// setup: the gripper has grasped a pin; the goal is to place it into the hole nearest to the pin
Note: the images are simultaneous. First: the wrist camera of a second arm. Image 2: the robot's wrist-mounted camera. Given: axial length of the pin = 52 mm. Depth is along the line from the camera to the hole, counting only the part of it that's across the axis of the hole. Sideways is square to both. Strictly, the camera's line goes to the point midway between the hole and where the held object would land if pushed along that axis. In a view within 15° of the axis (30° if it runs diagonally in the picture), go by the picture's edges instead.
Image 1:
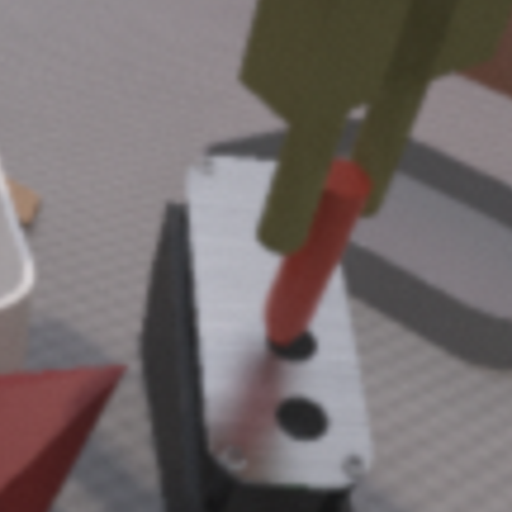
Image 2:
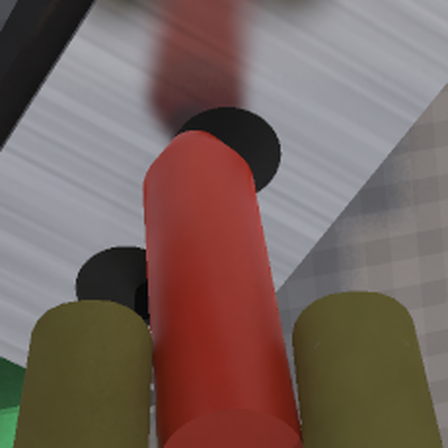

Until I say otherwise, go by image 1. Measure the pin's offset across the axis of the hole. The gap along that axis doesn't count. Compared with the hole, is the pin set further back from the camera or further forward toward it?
Further forward
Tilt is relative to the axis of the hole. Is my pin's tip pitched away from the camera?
No.
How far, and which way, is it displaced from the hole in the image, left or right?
3.8 mm left
